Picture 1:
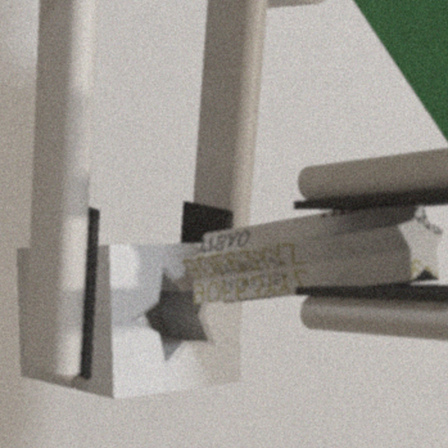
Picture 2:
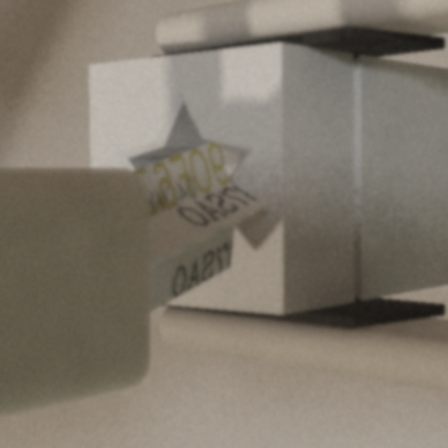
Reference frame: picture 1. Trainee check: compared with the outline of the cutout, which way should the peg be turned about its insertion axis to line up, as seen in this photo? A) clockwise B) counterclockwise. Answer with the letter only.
B

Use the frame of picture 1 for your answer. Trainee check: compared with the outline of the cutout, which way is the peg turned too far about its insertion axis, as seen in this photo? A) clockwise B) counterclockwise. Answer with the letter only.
A

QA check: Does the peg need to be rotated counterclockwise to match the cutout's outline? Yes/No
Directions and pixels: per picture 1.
Yes

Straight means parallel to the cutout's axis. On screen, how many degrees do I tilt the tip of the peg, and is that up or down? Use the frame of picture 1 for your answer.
7°, up

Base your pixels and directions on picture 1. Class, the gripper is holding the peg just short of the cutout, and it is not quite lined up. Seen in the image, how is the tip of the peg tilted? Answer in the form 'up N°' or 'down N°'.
down 7°

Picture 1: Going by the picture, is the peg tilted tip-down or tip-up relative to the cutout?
tip-down

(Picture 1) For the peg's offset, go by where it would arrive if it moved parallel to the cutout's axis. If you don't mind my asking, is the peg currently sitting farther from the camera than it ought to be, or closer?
farther

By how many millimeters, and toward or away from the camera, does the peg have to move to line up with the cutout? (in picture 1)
1.6 mm toward the camera.

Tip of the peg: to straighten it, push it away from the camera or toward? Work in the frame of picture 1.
Away

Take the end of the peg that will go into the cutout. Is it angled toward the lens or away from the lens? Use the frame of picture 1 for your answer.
Toward the lens

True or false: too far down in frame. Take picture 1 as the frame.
False

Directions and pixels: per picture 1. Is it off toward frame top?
Yes

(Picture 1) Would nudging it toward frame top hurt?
Yes
